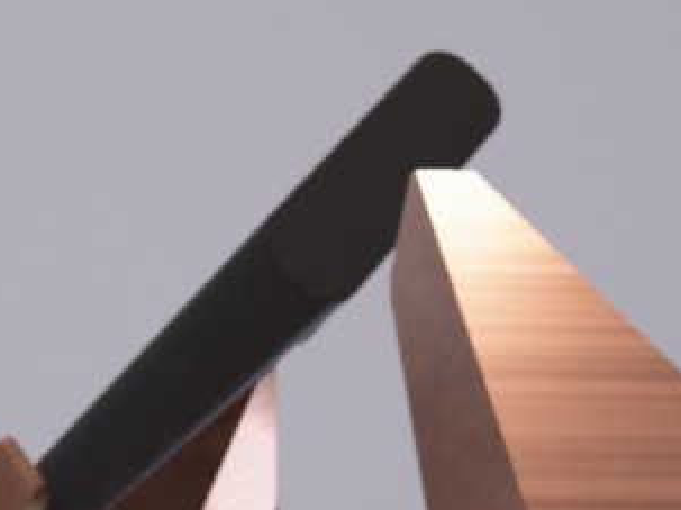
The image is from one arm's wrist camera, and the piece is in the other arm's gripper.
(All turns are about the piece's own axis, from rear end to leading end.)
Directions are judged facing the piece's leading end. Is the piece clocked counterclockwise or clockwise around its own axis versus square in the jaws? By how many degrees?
Counterclockwise, 16.7 degrees
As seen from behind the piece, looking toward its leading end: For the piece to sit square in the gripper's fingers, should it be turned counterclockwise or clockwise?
Counterclockwise
